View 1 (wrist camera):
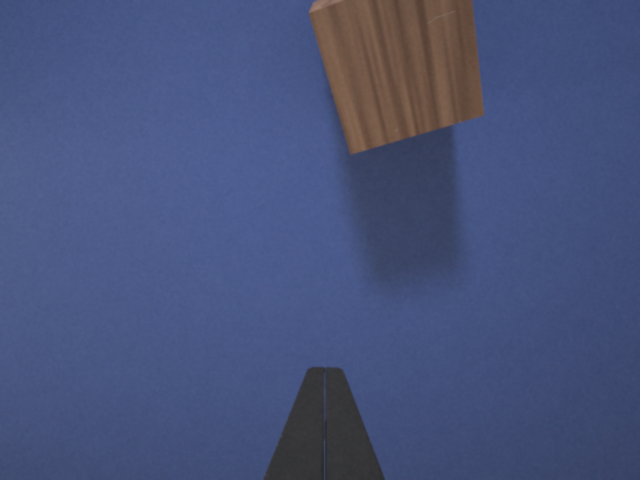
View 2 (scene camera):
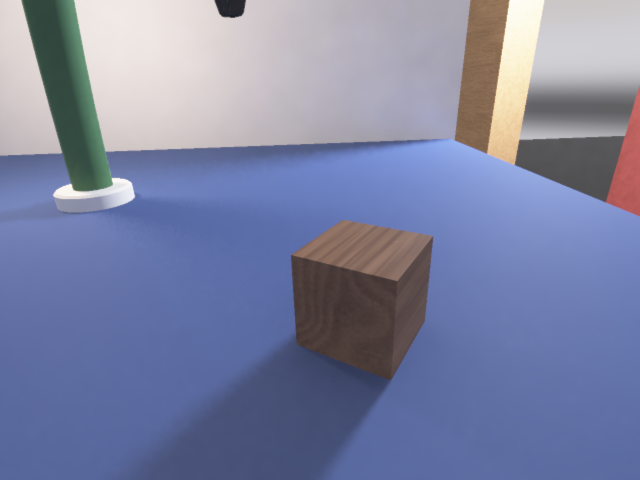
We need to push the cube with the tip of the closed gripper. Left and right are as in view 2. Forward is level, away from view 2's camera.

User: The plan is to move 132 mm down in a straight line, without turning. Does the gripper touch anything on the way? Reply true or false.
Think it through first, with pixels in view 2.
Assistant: Path of the gripper's tip: [231, 16] to [260, 293]
Height above the table: 168 mm to 36 mm
Nothing is in the way.
Answer: false
